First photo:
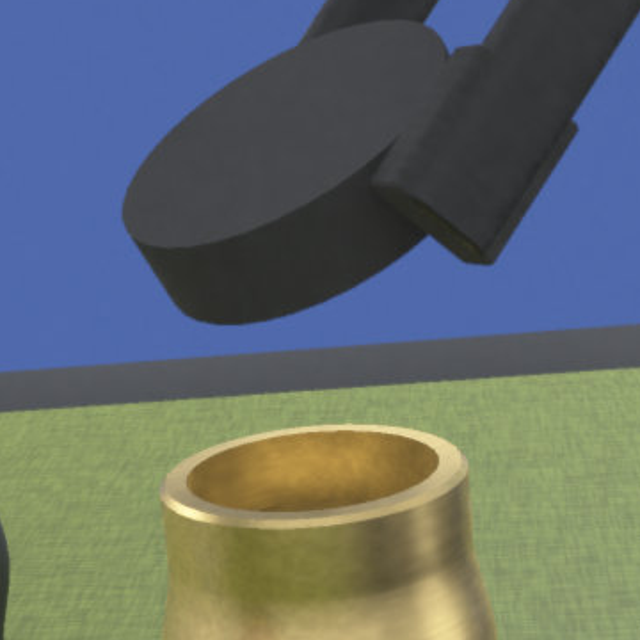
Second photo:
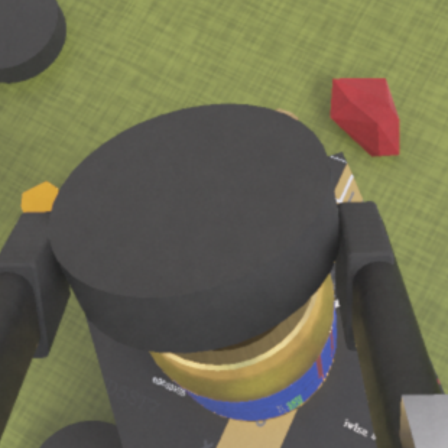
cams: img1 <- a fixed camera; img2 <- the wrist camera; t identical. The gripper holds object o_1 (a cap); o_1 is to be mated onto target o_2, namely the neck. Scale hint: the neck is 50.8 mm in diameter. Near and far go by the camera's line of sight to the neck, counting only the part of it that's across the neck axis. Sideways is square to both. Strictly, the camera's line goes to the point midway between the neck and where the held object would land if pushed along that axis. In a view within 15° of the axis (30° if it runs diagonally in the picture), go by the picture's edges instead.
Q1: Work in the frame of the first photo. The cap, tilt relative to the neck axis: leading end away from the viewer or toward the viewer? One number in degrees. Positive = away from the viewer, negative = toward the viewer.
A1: 18
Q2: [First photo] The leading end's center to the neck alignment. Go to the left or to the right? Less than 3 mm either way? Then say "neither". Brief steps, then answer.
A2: Leading end at (323, 209), neck at (311, 468)
Gap along the axis ≈ 41.6 mm
Pushed straight on, it lands at (344, 455)
Its miss has a component of 34.0 px to the right
Scale that way ≈ 6.06 px/mm
Offset = 34.0 / 6.06 = 5.6 mm
Answer: left
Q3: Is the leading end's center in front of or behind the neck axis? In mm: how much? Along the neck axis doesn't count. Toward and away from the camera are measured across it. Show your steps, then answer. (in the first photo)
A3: The first photo: leading end at (323, 209), neck at (311, 468)
The second photo: leading end at (205, 247), neck at (219, 269)
Let g be the gap along the axis, d the offset away from the first photo's camera, and s the offset to the right in the first photo
s ≈ 5.6 mm
In the first photo it looks 41.2 mm out along the axis: 0.95 g + 0.31 d = 41.2
In the second photo it looks 5.6 mm out along the axis: 0.31 g - 0.72 d - 0.62 s = 5.6
Solving: g = 41.6 mm, d = 5.3 mm
Answer: 5.3 mm behind
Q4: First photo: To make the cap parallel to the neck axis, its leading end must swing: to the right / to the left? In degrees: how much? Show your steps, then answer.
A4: Leading end at (323, 209)
10 mm back along its center line: (294, 159)
If it were straight, that would be at (317, 146)
The difference has a component of 24.3 px to the left
At about 6.39 px/mm, that's 24.3 / 6.39 = 3.8 mm
Its tail end leans asin(3.8 / 10) = 22° that way, so its leading end points to the right
Answer: 22° left
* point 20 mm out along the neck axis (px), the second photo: (208, 245)
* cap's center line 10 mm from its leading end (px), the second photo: (193, 211)
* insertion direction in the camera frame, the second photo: [0.13, 0.32, 0.94]
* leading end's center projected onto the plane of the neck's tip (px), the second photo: (230, 297)
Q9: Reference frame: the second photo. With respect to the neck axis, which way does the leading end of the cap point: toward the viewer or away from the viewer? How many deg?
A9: 28° toward
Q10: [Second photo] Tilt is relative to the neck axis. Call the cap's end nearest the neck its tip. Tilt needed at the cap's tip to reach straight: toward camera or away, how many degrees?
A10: Away, 28°
